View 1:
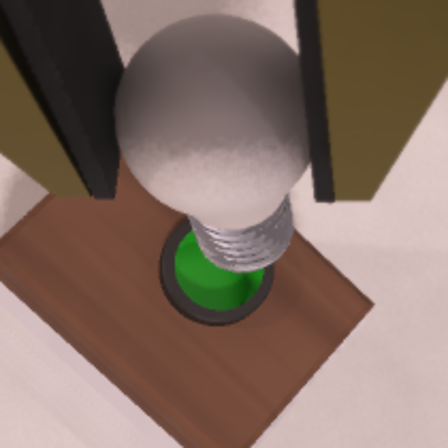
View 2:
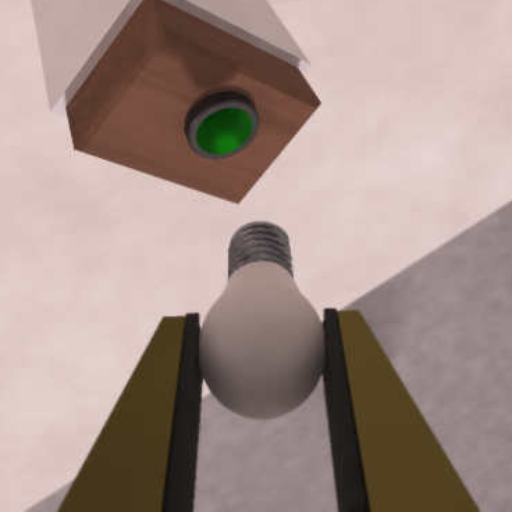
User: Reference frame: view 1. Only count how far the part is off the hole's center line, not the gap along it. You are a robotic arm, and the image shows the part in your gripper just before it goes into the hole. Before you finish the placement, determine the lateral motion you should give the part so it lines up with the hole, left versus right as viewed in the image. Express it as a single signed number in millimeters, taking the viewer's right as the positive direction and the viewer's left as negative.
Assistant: +3 mm
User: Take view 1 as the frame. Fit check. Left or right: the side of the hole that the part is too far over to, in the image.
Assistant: Left
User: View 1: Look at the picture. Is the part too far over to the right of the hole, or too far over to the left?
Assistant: left
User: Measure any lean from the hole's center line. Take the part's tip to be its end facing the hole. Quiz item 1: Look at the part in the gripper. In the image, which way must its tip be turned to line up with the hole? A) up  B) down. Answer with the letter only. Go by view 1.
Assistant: A
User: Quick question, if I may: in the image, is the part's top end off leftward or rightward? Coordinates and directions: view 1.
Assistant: It is off 18° leftward.
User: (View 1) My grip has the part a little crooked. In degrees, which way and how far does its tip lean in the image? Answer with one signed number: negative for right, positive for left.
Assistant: -18°
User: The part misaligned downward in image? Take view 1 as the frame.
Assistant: Yes
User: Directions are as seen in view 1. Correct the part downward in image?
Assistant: No
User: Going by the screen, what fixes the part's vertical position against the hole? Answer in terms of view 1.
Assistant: Bring it higher
